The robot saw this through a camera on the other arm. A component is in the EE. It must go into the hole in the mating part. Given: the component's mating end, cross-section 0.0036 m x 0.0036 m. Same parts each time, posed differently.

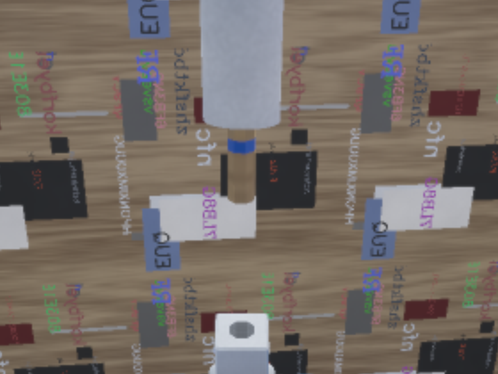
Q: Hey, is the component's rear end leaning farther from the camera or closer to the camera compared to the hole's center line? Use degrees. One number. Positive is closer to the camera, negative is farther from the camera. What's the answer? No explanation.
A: -9
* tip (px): [241, 198]
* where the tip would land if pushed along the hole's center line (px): [241, 329]
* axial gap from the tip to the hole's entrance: 25.5 mm

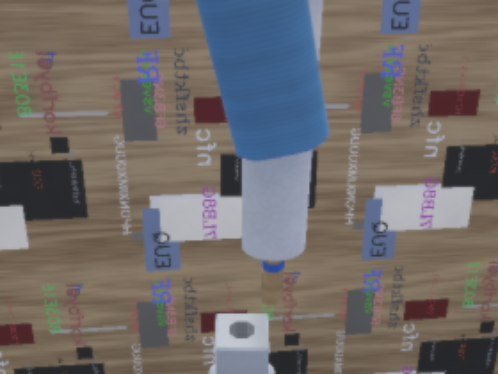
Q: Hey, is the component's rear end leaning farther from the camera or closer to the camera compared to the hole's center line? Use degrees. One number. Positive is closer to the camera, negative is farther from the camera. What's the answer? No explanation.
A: 0
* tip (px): [271, 299]
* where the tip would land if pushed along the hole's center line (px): [271, 299]
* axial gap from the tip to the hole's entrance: 0.2 mm

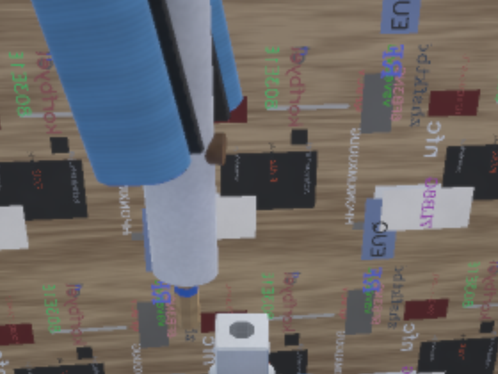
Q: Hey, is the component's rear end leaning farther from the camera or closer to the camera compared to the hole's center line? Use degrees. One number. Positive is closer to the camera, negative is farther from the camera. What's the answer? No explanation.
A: 2
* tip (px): [189, 322]
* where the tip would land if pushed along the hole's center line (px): [189, 323]
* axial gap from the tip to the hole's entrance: 0.2 mm

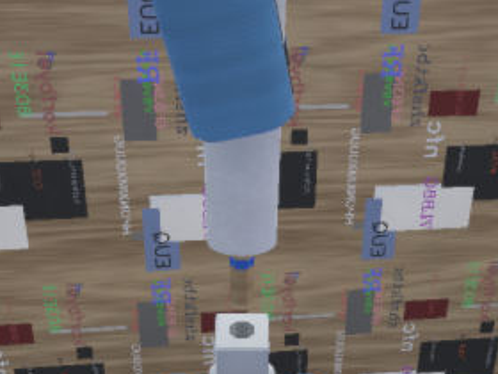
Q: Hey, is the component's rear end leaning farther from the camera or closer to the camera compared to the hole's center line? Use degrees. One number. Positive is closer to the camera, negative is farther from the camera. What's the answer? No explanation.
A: 0
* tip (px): [241, 298]
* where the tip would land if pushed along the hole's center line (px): [241, 329]
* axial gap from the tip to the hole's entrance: 6.8 mm

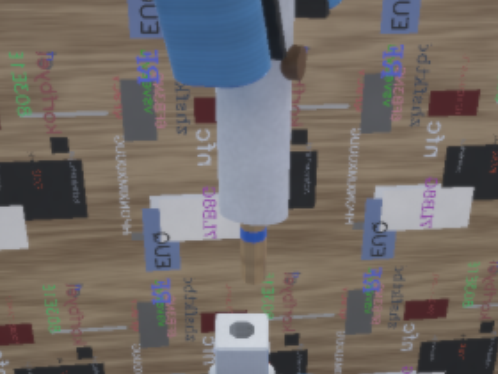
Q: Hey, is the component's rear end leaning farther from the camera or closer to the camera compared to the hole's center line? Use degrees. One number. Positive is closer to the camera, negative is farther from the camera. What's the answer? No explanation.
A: -7
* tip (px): [253, 278]
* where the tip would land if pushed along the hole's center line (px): [252, 330]
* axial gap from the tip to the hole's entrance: 11.1 mm

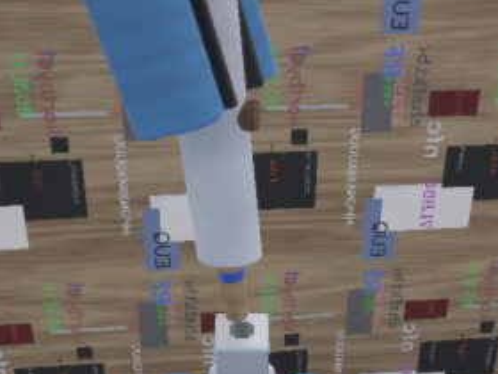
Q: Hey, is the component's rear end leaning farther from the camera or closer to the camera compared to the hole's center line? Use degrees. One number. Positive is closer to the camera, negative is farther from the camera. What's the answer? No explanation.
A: -9
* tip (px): [237, 315]
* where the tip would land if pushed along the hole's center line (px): [237, 326]
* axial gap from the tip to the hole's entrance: 2.4 mm

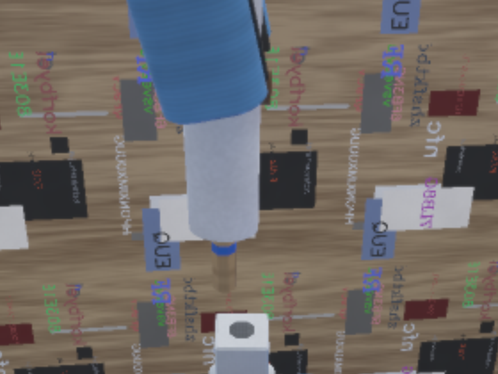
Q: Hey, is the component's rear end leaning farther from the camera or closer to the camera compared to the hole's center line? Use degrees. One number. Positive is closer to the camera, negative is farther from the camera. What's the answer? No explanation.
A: 0
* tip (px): [224, 285]
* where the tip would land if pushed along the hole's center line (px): [225, 324]
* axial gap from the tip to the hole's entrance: 8.4 mm

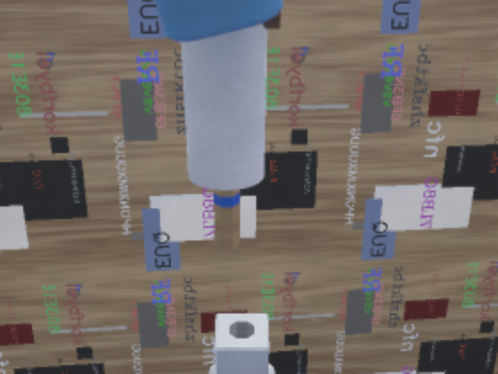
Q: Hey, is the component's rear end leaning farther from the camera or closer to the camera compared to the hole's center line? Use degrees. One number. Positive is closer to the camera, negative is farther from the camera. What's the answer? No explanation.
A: 0
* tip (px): [227, 242]
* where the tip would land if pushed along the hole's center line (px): [228, 335]
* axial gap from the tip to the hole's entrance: 18.9 mm
